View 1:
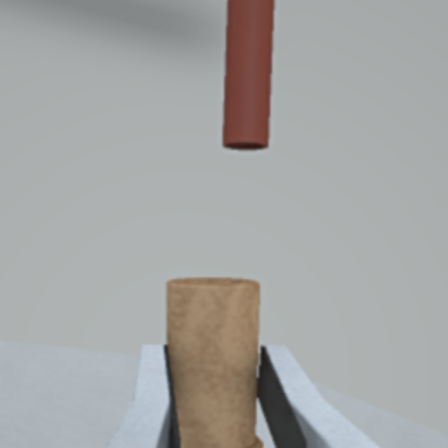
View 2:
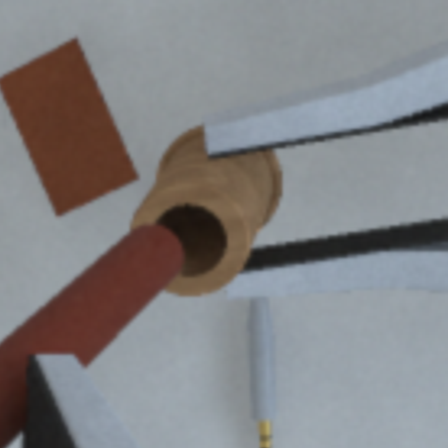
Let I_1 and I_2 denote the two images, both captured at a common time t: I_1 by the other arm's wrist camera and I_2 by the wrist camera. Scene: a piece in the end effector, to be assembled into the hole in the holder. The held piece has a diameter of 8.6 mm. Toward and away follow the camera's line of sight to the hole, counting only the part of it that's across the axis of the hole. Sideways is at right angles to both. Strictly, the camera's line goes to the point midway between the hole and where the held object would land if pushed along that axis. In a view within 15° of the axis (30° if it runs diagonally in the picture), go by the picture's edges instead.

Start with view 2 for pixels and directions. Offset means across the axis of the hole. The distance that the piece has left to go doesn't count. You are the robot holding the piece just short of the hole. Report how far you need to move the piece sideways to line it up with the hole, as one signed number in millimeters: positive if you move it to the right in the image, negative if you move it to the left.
+3 mm
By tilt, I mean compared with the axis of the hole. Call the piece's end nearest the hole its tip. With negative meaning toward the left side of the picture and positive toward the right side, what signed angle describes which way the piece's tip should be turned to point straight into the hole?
-7°
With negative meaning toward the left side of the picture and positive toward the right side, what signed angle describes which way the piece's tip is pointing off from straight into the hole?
+7°
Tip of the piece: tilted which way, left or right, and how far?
7° to the right
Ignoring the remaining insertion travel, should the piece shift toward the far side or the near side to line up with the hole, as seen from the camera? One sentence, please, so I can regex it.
It should shift toward the far side.
